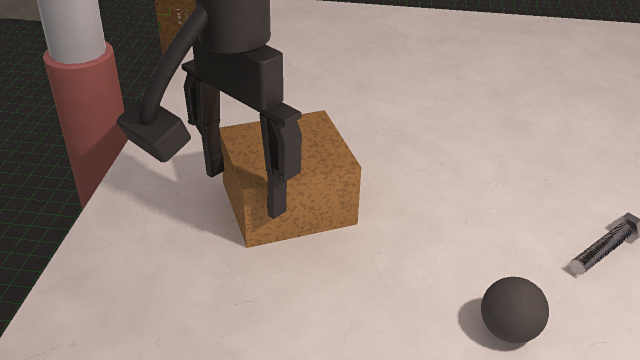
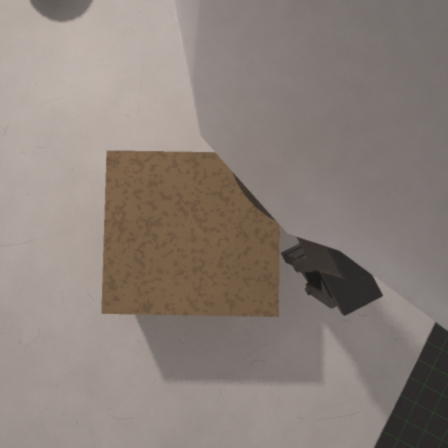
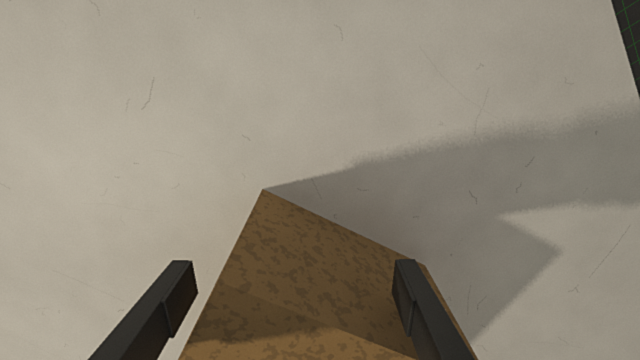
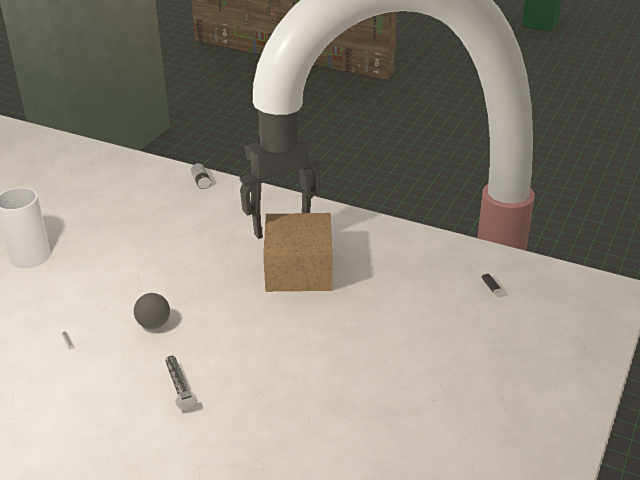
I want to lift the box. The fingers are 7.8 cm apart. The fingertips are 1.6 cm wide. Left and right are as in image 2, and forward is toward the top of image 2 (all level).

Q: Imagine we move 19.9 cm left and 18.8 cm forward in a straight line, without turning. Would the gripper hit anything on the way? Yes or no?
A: Yes
